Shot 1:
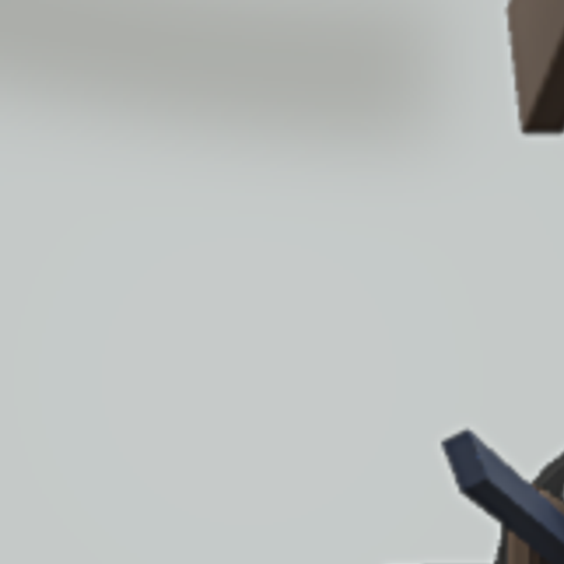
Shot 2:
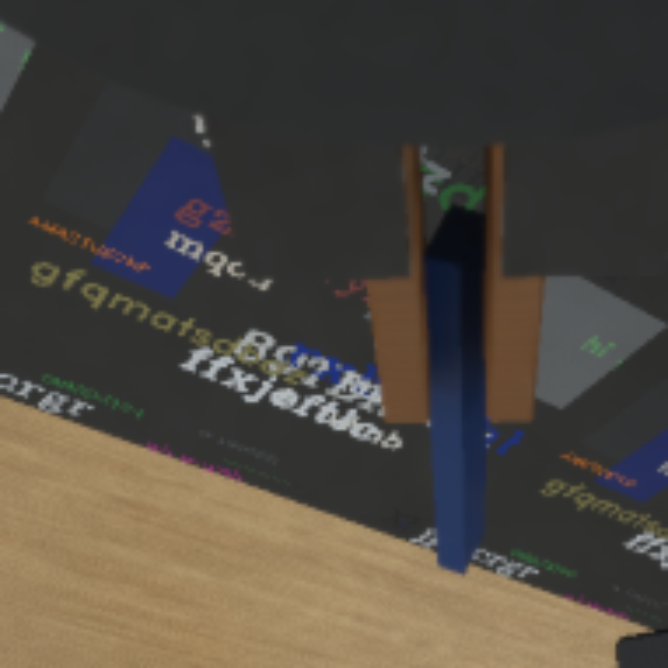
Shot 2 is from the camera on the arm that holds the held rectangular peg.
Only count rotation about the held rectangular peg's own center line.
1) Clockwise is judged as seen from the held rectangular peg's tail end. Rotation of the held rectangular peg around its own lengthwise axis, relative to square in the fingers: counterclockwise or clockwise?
Clockwise
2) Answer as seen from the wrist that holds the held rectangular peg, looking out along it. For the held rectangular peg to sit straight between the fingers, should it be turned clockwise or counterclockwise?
Counterclockwise
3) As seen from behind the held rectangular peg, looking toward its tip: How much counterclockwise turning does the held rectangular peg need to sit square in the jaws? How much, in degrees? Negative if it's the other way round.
23
